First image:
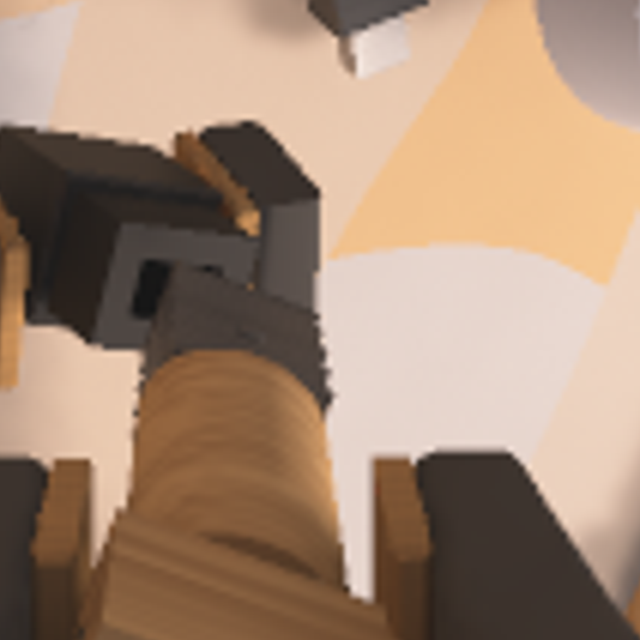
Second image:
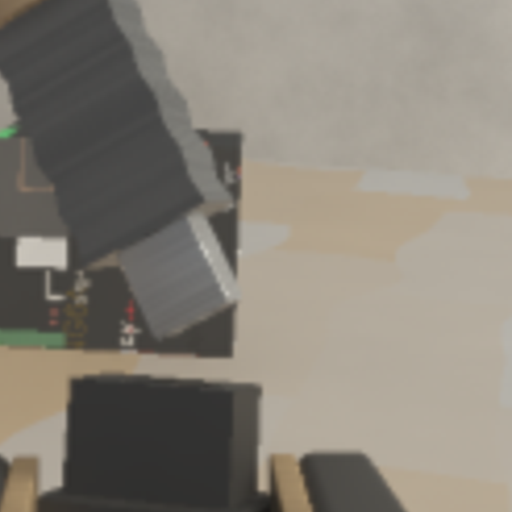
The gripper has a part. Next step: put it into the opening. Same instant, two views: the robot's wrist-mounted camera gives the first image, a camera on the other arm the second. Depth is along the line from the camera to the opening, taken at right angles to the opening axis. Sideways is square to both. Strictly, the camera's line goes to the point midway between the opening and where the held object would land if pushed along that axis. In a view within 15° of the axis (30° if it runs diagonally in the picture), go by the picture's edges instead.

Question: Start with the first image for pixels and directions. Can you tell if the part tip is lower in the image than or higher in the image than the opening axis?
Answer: Higher
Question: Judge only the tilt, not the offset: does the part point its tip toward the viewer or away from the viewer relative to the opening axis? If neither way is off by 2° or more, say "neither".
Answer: Away
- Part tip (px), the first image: [231, 305]
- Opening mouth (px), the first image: [176, 292]
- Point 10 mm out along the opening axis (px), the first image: [235, 336]
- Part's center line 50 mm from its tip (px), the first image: [234, 547]
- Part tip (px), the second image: [200, 319]
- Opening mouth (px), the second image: [167, 381]
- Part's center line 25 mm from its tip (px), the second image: [75, 51]
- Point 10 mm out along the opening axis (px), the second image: [175, 255]
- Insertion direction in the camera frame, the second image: [-0.06, 0.98, -0.21]
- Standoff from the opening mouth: 5.0 mm
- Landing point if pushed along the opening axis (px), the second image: [196, 382]
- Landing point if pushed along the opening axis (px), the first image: [201, 284]
